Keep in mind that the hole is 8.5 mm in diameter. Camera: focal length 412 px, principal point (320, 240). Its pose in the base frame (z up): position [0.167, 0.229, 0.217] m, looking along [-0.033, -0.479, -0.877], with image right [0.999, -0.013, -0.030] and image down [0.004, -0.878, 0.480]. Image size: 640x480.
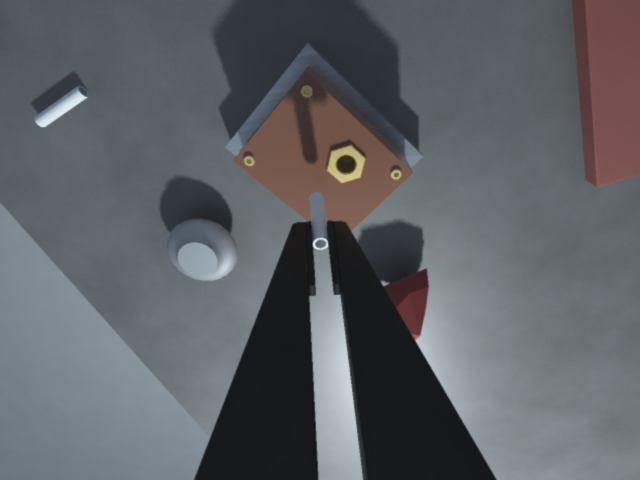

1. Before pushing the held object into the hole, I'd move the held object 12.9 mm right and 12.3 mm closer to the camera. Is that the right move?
No. Tilt the held object's back end 5° left and 12° closer to the camera, pivoting on its leading end. Then make that move, and slide it straight in.
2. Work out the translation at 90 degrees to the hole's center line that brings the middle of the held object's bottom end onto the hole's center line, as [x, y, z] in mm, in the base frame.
[13.1, 12.1, 0.0]
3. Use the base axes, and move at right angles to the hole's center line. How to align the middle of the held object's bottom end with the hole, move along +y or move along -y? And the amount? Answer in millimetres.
12.1 mm +y
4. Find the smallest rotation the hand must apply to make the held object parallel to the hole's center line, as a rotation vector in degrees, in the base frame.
[-12, -5, 0]
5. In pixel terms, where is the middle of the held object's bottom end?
(316, 197)
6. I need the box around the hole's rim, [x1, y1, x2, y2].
[336, 155, 355, 173]
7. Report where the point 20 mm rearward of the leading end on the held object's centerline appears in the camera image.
(319, 225)
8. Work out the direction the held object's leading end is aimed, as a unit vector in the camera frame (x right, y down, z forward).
[-0.06, -0.65, 0.76]
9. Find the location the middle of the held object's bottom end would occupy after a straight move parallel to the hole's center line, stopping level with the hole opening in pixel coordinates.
(317, 189)
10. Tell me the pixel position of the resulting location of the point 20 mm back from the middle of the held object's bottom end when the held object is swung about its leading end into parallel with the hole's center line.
(314, 217)
